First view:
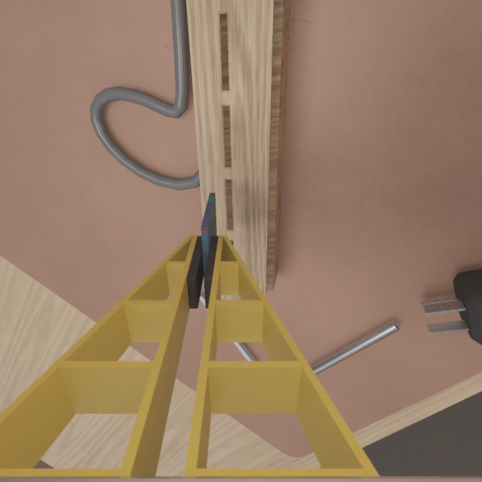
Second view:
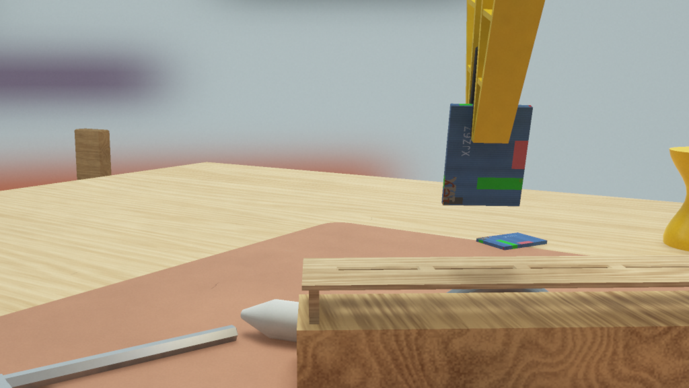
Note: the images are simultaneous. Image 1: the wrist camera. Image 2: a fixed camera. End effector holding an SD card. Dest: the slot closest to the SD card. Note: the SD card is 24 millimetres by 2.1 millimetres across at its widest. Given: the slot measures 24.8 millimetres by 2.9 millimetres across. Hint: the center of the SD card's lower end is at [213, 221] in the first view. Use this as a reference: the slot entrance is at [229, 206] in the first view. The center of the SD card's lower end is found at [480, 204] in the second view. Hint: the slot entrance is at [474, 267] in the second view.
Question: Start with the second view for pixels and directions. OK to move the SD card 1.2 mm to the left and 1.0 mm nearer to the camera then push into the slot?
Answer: Not yet. Tilt the SD card's back end 4.1° to the left and 13.7° further from the camera, pivoting on its leading end. Then make that move, and guide it straight in.
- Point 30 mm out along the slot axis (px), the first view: [207, 235]
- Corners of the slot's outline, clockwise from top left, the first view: [225, 179], [231, 180], [232, 231], [227, 230]
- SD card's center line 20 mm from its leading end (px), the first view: [209, 244]
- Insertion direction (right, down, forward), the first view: [0.25, -0.46, 0.85]
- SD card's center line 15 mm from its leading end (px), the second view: [485, 159]
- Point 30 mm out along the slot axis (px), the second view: [477, 172]
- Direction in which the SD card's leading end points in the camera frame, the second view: [-0.03, 0.92, 0.38]
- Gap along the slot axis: 19.8 mm
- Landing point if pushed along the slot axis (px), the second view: [478, 266]
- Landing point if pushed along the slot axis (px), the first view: [227, 203]

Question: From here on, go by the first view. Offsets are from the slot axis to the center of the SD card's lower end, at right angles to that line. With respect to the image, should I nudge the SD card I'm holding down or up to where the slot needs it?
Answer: down

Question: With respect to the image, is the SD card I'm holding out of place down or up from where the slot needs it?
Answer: up

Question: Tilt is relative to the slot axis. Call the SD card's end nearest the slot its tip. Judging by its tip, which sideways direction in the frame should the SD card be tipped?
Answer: Right
